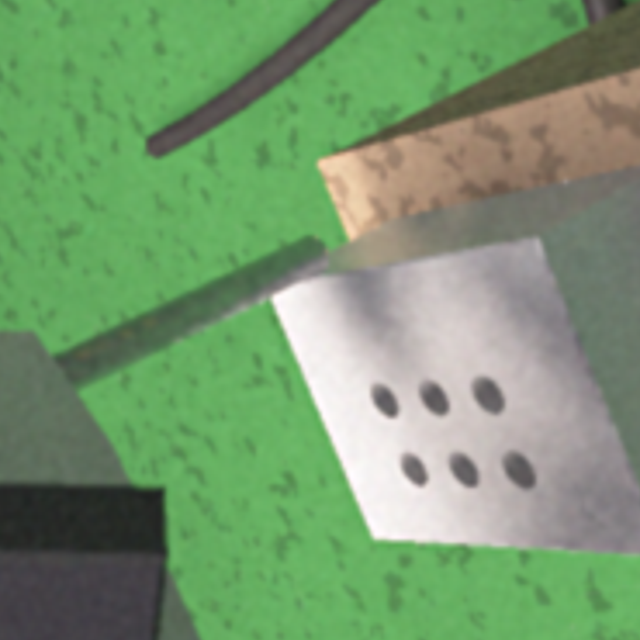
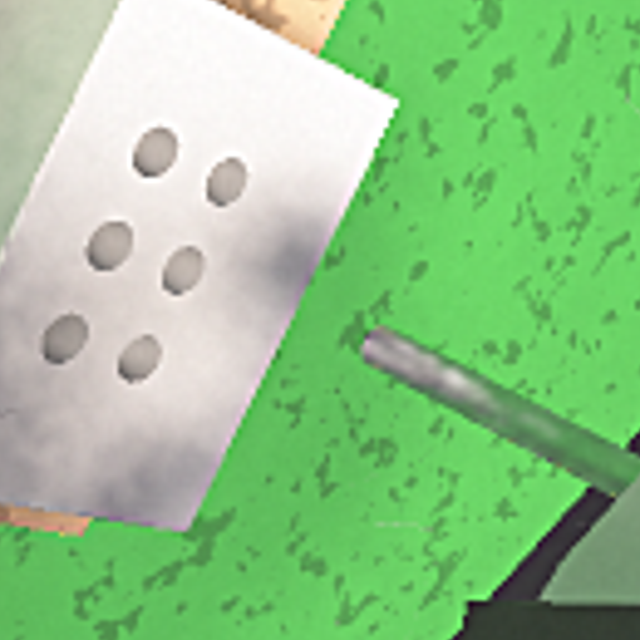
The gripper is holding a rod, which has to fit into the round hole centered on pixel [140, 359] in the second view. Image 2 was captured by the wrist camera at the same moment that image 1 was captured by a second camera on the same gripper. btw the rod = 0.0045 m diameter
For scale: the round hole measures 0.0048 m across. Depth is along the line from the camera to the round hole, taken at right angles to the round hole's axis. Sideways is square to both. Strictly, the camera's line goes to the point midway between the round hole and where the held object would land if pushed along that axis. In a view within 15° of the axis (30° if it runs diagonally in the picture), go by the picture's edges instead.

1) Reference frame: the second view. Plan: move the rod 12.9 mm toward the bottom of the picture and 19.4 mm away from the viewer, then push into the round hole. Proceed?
Not yet. That move goes the wrong way. Shift the rod 12.9 mm toward the bottom of the picture and 19.4 mm toward the viewer. Then push it straight in.
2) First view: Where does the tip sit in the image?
[320, 250]
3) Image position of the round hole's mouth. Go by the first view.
[487, 394]
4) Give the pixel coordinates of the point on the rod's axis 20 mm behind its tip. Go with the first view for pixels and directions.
[178, 319]
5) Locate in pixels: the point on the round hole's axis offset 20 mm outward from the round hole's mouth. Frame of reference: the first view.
[355, 477]
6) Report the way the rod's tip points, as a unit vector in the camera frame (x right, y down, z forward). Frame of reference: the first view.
[0.83, -0.38, 0.41]
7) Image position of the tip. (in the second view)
[371, 342]
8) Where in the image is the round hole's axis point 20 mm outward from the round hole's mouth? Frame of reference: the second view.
[284, 451]
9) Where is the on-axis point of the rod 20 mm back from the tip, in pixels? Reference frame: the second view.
[521, 421]
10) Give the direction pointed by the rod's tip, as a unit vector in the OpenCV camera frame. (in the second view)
[-0.82, -0.39, 0.42]
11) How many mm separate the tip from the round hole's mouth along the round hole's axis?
6.4 mm
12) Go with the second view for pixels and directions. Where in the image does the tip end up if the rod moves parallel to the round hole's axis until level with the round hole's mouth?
[328, 317]
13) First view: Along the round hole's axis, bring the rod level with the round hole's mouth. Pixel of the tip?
[361, 229]
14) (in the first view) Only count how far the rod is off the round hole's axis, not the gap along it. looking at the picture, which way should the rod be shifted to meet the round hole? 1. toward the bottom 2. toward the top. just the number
1
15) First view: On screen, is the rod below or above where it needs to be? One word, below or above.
above
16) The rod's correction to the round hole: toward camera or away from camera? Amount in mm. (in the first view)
Toward camera, 3.9 mm.
